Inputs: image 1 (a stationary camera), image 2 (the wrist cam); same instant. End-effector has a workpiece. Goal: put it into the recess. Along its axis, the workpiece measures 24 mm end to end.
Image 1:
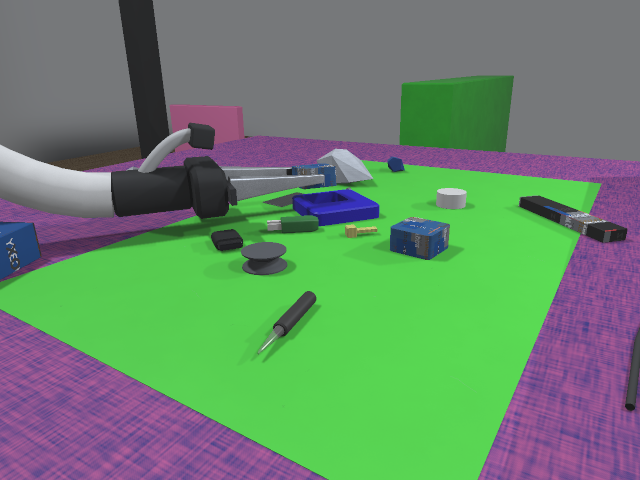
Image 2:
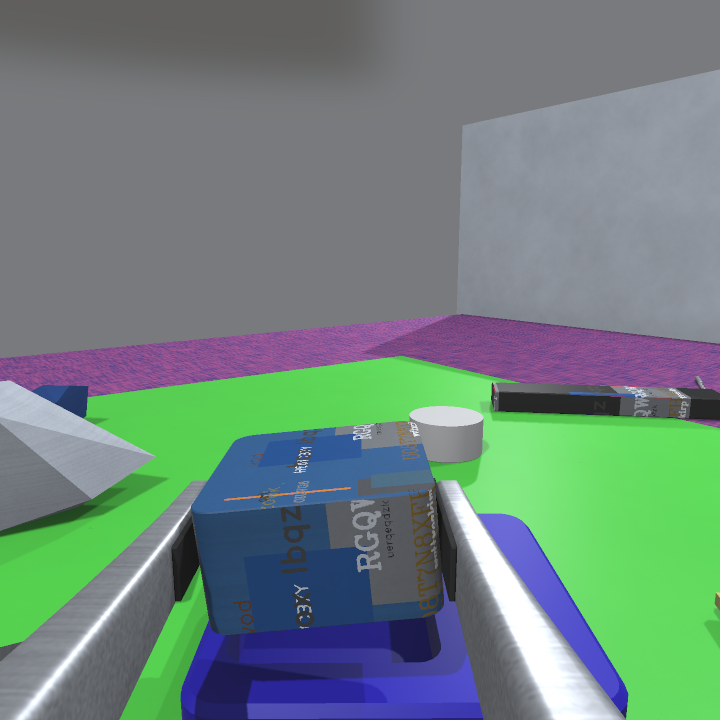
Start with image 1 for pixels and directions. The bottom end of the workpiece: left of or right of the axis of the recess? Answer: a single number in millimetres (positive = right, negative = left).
-12.7

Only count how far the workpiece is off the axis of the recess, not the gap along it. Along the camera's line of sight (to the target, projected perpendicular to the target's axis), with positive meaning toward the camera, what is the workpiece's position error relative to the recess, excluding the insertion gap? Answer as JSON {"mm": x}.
{"mm": 4.5}

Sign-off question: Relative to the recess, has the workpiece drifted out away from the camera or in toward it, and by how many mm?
In toward the camera, 4.5 mm

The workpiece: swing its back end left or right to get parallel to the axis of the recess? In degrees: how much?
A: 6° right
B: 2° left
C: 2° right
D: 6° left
C

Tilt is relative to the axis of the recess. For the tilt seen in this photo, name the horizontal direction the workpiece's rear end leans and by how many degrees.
Left, 2°

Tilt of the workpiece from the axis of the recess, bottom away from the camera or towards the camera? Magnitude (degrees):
Towards, 5°

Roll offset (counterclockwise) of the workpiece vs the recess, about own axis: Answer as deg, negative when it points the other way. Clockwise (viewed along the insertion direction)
0
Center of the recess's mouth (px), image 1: (325, 197)
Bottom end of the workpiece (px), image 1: (314, 185)
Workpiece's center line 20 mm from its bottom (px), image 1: (313, 169)
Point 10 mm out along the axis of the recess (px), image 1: (324, 189)
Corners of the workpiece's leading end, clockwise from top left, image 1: (292, 185), (324, 181), (337, 185), (303, 189)
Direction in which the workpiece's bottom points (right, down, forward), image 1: [0.05, 0.97, 0.25]
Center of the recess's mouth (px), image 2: (336, 598)
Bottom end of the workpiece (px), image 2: (331, 563)
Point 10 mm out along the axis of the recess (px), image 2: (336, 560)
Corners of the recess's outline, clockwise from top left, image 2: (257, 551), (421, 550), (444, 662), (220, 663)
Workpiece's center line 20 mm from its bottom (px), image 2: (321, 476)
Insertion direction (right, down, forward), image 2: [0.00, 0.98, 0.19]
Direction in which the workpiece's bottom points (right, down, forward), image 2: [0.10, 0.98, 0.19]
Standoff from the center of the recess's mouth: 16.8 mm
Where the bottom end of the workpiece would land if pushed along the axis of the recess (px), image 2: (332, 633)
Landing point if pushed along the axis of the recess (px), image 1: (314, 198)

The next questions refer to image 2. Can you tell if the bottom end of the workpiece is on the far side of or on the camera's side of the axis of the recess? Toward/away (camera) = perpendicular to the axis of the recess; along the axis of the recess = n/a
Camera's side

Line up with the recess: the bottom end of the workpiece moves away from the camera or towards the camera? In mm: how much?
Away, 13.5 mm
